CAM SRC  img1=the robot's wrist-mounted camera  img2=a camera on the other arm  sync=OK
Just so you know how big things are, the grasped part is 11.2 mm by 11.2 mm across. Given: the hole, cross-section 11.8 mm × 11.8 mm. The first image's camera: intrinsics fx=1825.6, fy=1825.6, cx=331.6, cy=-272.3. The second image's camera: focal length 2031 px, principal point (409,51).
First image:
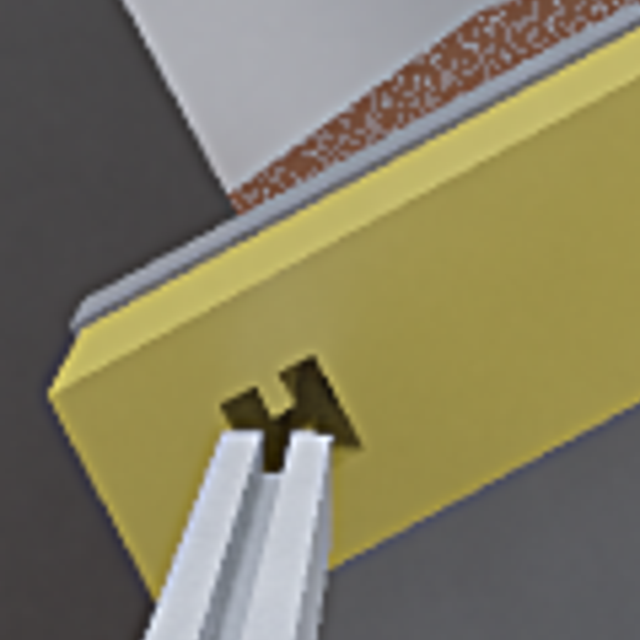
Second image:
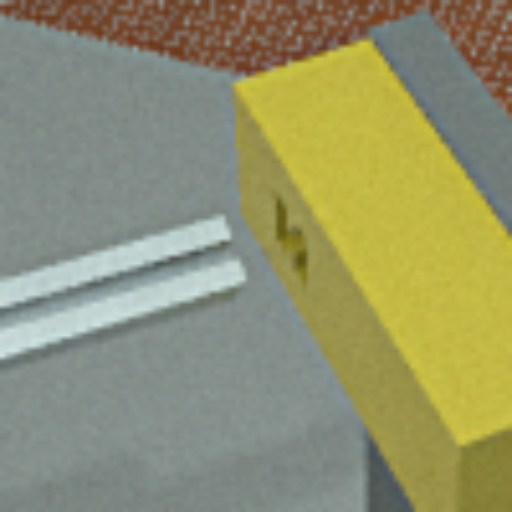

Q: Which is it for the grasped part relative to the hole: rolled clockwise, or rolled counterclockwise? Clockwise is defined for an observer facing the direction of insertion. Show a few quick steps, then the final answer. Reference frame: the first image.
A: Across its tip, its midline runs from (222,488) to (330,490)
Matched to the hole, that would run from (228,514) to (323,463)
So it's rolled about 28° clockwise
So: Clockwise

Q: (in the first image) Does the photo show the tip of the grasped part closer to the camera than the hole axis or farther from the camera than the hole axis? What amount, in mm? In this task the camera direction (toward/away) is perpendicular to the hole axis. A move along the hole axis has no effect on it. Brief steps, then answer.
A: The first image: tip at (276,489), hole at (292,427)
The second image: tip at (228,258), hole at (291,240)
Let g be the gap along the axis, d the offset away from the first image's camera, and s the offset to the right in the first image
s ≈ -0.9 mm
In the first image it looks 6.1 mm out along the axis: 0.33 g + 0.94 d + 0.01 s = 6.1
In the second image it looks 10.3 mm out along the axis: 0.97 g + 0.25 d - 0.02 s = 10.3
Solving: g = 9.8 mm, d = 3.1 mm
So: 3.1 mm farther

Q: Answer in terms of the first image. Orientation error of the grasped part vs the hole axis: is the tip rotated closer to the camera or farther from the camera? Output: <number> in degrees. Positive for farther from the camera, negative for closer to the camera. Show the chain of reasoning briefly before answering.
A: If it were straight, the grasped part would be seen about 21° from end-on
It's seen about 18° from end-on
Its rear end leans 21 - 18 = 3° closer to the camera, so its tip points farther from the camera
So: 3
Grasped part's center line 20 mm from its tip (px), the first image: (258,559)
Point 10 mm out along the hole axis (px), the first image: (288,461)
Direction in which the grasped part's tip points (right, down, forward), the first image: [0.05, 0.09, 0.99]
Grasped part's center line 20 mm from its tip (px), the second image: (108,294)
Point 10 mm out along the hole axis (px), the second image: (232,261)
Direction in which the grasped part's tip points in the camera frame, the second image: [0.89, -0.24, 0.38]
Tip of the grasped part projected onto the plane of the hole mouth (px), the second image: (285,238)
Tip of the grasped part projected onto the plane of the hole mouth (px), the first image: (280,454)

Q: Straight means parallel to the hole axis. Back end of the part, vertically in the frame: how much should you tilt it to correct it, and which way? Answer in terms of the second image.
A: 3°, down

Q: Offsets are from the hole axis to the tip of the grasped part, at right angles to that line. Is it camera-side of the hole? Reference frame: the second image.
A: No.

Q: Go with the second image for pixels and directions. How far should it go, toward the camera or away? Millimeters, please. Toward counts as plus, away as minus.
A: +3.1 mm
